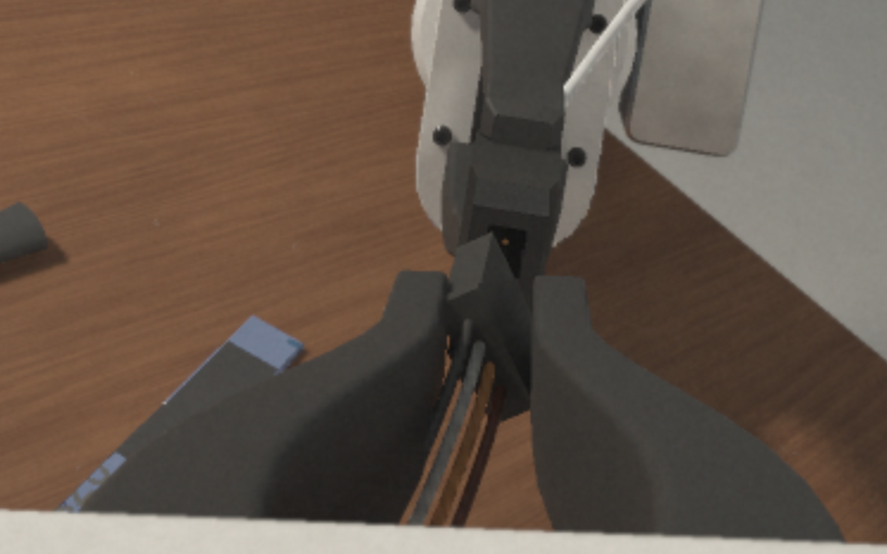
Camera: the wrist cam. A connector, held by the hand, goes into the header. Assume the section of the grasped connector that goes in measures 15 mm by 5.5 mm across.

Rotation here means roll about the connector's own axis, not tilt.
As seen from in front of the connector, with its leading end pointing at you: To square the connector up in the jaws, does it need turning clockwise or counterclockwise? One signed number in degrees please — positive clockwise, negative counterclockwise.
-27

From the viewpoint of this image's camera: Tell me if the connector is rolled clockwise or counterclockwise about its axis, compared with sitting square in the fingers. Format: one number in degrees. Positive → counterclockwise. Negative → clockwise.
27

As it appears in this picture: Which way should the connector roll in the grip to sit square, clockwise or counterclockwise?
Clockwise
